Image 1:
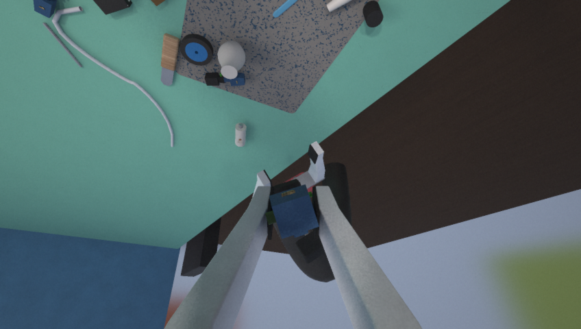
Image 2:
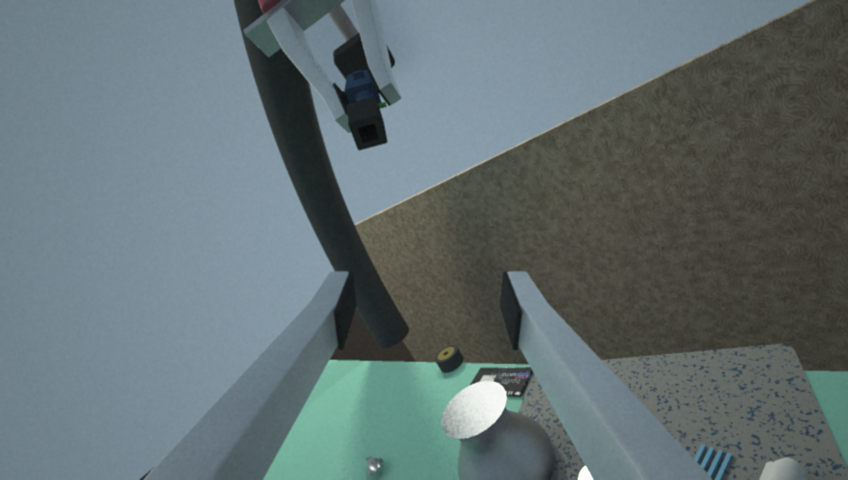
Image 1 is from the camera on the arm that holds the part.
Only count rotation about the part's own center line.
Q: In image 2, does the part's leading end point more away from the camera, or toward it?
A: Toward

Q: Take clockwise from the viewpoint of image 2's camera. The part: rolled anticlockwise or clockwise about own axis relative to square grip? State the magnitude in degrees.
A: 17.5° clockwise
